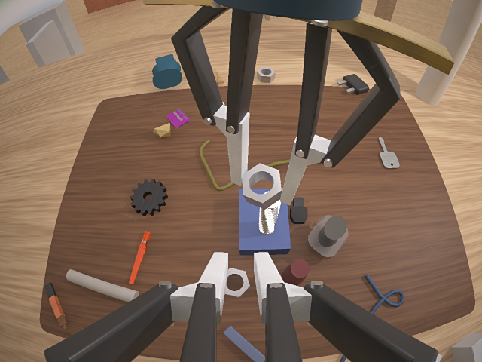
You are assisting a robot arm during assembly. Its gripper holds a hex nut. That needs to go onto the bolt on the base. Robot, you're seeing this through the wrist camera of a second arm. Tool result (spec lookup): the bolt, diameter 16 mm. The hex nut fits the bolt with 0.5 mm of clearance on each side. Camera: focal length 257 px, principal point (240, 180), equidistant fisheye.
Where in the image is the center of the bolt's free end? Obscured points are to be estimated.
(271, 199)
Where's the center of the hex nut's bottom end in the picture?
(263, 190)
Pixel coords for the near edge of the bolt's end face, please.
(269, 208)
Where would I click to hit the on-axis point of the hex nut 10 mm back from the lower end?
(261, 184)
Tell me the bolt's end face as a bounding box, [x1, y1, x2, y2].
[261, 191, 280, 208]
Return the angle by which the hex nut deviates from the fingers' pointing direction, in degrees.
16 degrees
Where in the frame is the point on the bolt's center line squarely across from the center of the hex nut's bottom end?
(272, 191)
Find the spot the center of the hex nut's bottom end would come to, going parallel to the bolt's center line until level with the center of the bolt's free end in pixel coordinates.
(262, 198)
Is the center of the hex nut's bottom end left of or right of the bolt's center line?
Left
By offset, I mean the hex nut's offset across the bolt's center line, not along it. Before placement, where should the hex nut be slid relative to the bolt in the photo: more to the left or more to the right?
It should be slid more to the right.
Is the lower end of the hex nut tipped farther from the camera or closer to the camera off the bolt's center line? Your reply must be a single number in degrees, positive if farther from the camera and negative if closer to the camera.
6
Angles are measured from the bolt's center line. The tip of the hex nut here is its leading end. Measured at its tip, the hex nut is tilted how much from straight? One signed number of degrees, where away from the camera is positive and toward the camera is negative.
+6°
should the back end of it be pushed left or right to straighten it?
right
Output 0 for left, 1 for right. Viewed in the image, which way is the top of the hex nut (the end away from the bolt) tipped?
0
